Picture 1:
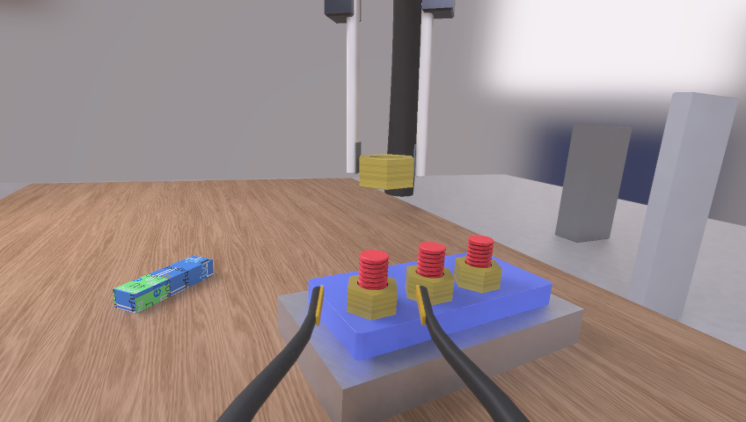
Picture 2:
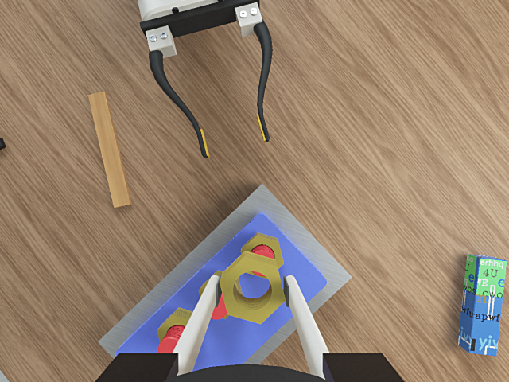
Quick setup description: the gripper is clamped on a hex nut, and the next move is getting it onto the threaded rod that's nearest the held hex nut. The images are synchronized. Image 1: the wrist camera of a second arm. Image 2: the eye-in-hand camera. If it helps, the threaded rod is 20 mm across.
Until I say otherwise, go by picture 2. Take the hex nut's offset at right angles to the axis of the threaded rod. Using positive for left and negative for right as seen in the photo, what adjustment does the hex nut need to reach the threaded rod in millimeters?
-4.7 mm
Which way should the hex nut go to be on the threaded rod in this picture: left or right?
right
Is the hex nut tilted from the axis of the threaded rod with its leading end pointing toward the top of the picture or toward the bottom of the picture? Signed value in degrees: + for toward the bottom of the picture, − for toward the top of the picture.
0
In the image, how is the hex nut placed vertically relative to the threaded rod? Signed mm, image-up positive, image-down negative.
+1.2 mm
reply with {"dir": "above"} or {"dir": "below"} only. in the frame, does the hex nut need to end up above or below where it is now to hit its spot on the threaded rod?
{"dir": "below"}
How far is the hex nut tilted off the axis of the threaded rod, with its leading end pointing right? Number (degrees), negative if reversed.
-2
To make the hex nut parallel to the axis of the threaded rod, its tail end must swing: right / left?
left
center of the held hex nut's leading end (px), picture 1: (385, 184)
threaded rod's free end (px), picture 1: (374, 254)
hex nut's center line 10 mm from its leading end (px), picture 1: (385, 168)
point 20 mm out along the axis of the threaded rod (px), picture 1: (376, 225)
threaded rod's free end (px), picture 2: (261, 263)
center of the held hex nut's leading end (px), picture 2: (252, 281)
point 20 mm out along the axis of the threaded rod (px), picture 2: (261, 270)
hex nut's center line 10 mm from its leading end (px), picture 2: (252, 286)
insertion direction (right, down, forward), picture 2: [0.04, -0.01, 1.00]
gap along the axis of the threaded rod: 47.0 mm
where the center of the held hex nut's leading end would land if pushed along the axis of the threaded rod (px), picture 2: (255, 261)
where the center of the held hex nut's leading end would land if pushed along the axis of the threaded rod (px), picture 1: (380, 256)
